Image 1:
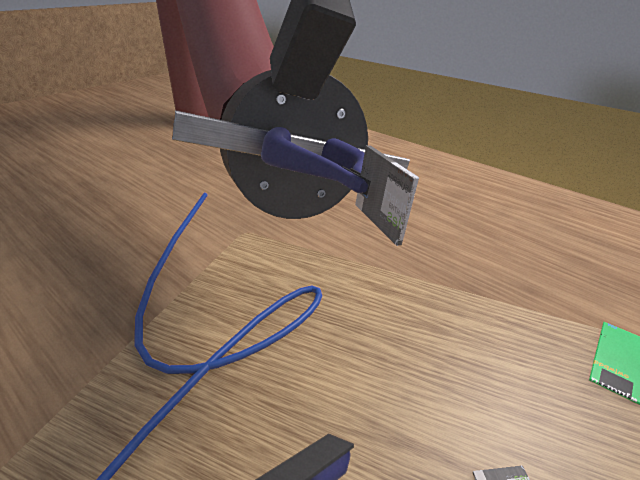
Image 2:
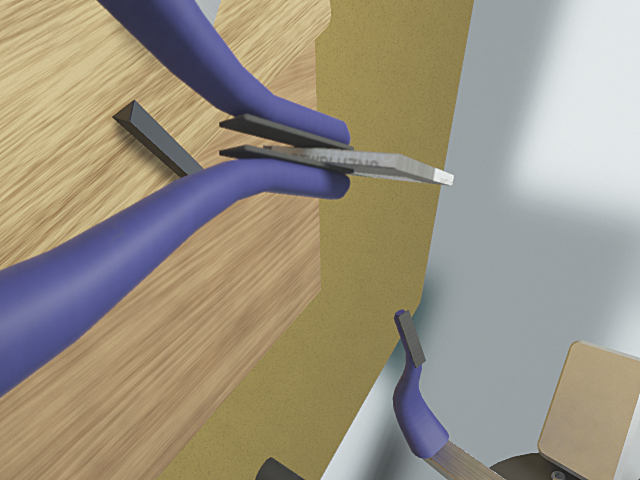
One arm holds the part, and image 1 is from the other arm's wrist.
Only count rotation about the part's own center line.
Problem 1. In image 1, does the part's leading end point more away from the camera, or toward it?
Toward

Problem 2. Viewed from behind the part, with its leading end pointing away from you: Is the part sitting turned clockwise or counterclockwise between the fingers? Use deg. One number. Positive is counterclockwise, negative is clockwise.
-9.9
